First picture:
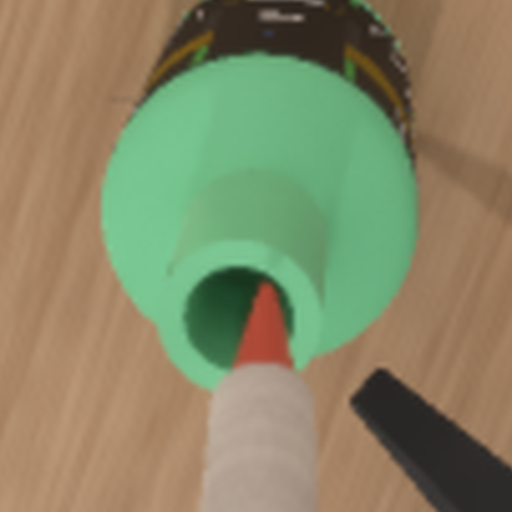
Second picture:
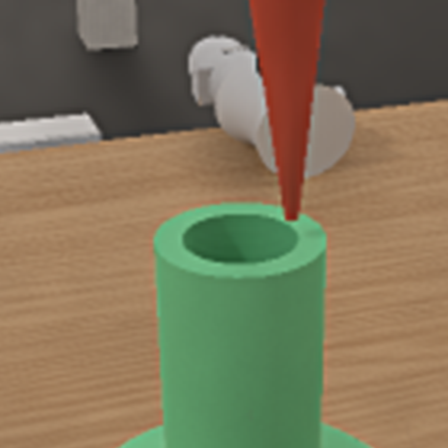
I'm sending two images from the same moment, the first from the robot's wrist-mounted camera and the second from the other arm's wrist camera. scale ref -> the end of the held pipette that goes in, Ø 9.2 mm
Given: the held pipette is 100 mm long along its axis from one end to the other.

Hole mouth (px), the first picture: (239, 319)
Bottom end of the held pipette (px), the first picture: (267, 289)
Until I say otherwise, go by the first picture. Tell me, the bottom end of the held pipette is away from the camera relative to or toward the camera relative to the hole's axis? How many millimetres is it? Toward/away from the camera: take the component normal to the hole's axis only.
6 mm toward
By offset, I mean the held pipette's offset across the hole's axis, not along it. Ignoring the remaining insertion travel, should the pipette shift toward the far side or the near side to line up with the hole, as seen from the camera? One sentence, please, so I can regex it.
It should shift toward the far side.
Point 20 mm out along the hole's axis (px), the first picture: (227, 380)
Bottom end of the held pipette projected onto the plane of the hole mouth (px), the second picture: (291, 237)
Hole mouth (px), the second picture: (240, 238)
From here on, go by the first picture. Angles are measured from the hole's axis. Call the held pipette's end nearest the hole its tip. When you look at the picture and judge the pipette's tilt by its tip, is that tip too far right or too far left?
The tip is too far left.
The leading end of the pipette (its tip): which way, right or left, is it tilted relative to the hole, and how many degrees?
Left, 3°
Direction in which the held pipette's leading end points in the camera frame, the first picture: [0.01, -0.34, 0.94]
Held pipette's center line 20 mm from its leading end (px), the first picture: (264, 361)
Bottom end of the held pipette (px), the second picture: (291, 218)
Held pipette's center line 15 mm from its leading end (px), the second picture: (289, 104)
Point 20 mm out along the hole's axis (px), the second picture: (238, 81)
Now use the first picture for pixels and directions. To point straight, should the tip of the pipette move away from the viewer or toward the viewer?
away
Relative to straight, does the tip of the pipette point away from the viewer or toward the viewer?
toward
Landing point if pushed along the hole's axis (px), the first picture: (268, 282)
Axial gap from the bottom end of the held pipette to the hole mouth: 3 mm
